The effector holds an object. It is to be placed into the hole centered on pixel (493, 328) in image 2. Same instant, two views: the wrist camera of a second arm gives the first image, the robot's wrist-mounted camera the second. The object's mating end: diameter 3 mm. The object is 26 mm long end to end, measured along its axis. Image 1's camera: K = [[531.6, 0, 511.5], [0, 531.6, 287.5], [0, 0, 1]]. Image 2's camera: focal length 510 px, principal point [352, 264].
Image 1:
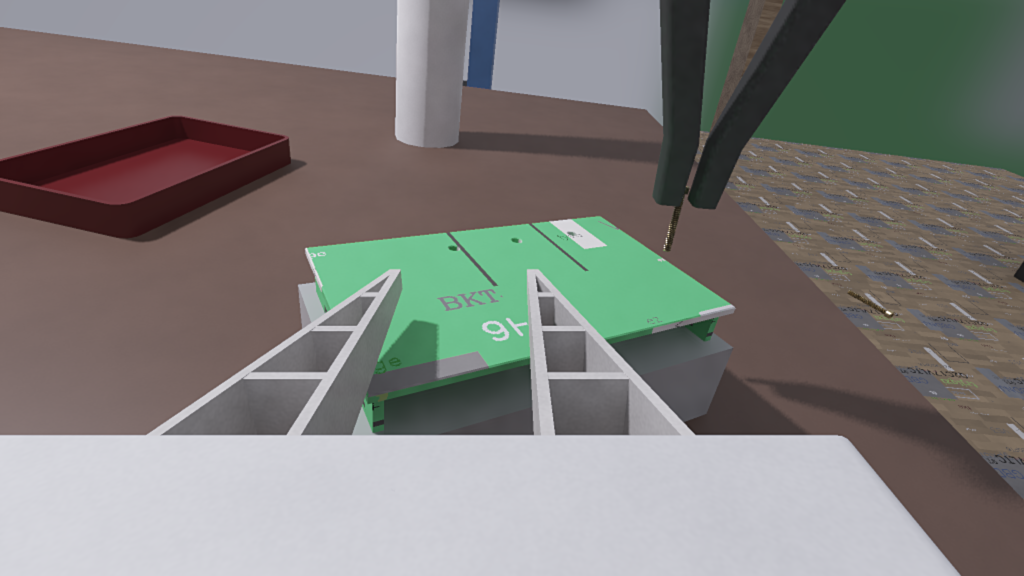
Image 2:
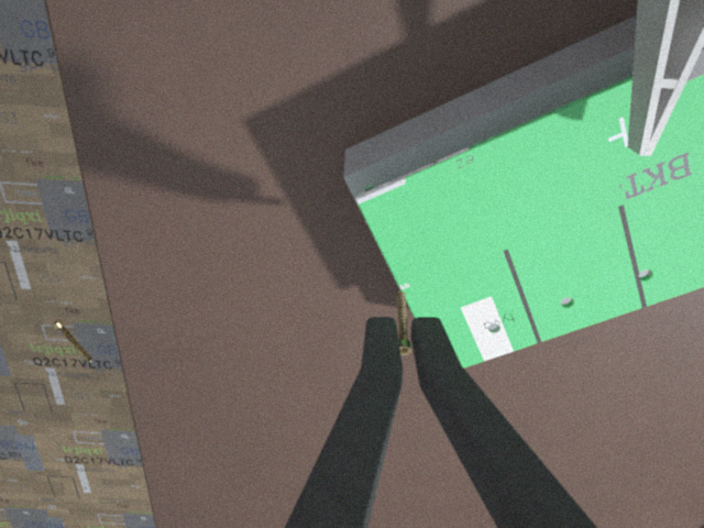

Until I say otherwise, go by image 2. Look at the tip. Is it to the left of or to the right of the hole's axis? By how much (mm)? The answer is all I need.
Left, 28 mm
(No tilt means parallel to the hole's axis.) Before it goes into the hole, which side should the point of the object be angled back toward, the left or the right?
It should be angled back toward the left.
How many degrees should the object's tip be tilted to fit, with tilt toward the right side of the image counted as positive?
-4°
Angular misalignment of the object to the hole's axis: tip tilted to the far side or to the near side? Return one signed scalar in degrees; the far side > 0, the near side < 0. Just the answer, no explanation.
-8
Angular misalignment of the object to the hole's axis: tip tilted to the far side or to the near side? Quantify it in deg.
Near side, 8°
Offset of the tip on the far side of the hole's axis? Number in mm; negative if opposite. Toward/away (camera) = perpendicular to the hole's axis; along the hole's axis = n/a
-27
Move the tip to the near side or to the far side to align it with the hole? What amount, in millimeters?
Far side, 27 mm
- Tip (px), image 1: [666, 250]
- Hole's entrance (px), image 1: [572, 233]
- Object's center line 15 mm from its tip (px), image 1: [676, 214]
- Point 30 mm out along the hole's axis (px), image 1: [586, 164]
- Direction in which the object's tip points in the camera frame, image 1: [-0.14, 0.92, 0.37]
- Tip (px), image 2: [401, 293]
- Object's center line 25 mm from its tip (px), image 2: [403, 348]
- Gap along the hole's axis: 4 mm
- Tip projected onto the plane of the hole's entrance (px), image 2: [400, 288]
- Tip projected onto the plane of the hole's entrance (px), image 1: [664, 259]
